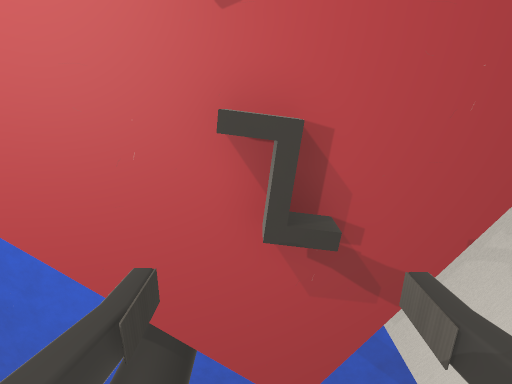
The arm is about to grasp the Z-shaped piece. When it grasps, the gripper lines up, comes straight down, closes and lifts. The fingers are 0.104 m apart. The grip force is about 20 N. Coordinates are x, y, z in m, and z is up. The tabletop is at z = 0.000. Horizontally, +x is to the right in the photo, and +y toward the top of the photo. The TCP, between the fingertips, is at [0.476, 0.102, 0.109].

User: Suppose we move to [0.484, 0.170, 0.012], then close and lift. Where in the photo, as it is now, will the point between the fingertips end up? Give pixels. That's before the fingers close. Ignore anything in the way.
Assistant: [284, 115]

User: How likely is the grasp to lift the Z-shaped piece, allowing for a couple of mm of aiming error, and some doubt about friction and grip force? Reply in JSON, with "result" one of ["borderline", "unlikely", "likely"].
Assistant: {"result": "borderline"}
